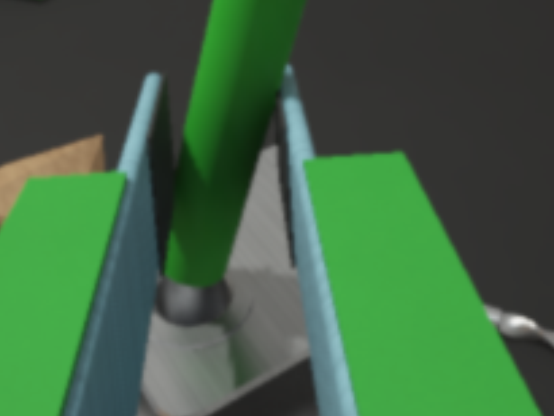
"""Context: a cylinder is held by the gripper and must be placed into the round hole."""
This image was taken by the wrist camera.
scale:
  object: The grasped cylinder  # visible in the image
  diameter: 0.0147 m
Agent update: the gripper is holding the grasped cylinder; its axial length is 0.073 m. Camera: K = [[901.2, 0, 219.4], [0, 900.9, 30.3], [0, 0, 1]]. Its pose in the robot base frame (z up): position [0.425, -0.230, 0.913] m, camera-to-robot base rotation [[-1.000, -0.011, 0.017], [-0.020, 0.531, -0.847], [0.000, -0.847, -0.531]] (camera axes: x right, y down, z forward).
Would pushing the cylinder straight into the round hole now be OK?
No. Swing the cylinder's back end 15 deg left, pivoting on its tip. Move the cylinder 1.2 mm left. Then slide it straight in.
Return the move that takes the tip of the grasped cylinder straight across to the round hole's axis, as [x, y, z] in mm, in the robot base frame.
[1.2, -0.1, -0.1]
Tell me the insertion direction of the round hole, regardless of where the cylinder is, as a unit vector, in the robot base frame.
[-0.07, -0.04, -1.00]
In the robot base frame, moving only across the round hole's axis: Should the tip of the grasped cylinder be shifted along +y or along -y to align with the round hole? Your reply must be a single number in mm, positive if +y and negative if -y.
-0.1
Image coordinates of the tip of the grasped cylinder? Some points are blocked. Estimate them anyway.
(192, 258)
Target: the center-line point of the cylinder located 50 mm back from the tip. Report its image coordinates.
(243, 62)
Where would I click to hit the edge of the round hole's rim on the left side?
(153, 297)
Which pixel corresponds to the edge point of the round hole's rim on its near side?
(195, 323)
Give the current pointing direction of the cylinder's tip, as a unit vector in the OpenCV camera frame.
[-0.19, 0.81, 0.55]
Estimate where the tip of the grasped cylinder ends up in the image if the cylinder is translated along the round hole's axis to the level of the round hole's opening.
(196, 291)
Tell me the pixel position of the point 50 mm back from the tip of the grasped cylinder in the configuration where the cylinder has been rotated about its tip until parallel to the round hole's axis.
(166, 60)
